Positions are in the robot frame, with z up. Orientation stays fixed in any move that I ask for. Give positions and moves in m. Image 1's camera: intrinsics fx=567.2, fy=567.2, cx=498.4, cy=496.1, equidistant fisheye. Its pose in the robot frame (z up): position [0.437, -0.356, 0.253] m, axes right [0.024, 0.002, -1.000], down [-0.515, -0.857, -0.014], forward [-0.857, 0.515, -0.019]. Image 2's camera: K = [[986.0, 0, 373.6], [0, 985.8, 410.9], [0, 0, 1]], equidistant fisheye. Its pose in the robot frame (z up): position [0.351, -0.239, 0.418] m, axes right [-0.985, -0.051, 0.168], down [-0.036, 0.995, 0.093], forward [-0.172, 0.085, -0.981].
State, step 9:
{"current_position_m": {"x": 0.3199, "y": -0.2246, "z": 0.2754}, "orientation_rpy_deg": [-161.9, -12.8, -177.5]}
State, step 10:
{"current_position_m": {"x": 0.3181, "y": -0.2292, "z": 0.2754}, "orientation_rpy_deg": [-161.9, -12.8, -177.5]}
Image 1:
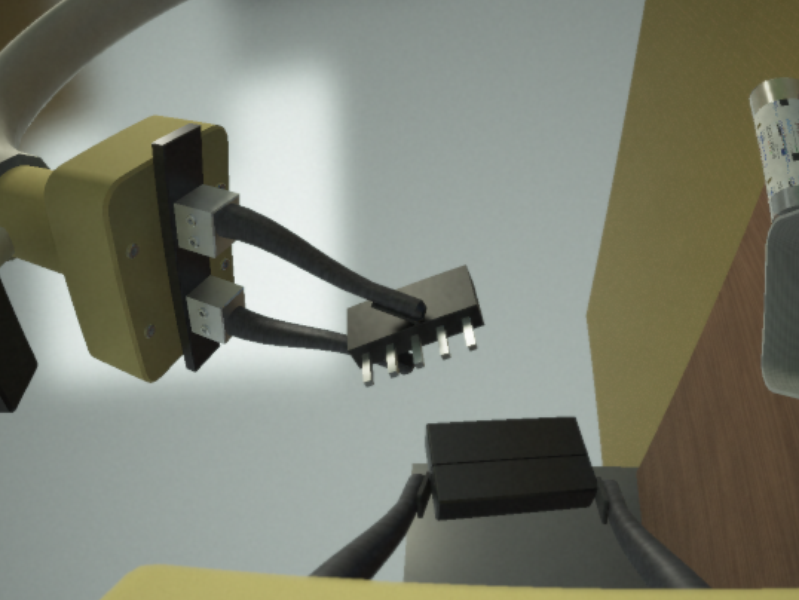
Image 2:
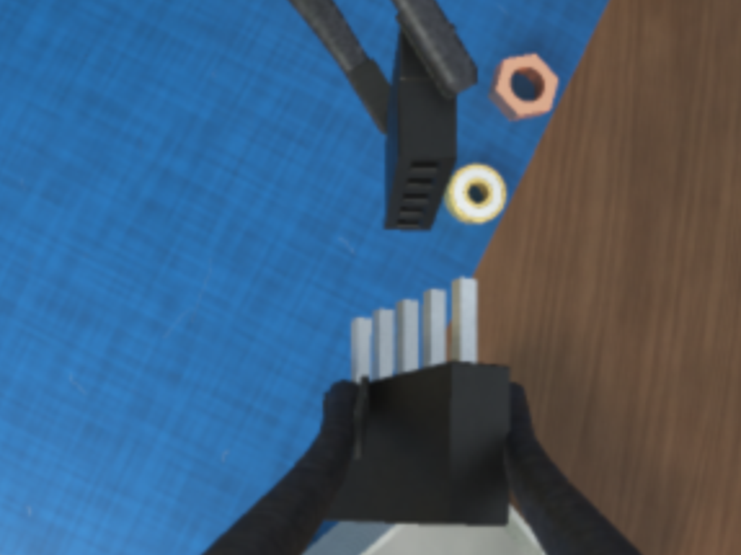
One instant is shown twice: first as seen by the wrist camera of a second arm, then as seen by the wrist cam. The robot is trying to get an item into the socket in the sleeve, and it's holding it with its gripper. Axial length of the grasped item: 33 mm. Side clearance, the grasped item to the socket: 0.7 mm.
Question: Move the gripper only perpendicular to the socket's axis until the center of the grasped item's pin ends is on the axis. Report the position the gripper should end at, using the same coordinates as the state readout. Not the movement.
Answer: {"x": 0.3127, "y": -0.2256, "z": 0.2564}
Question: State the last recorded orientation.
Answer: [-161.9, -12.8, -177.5]
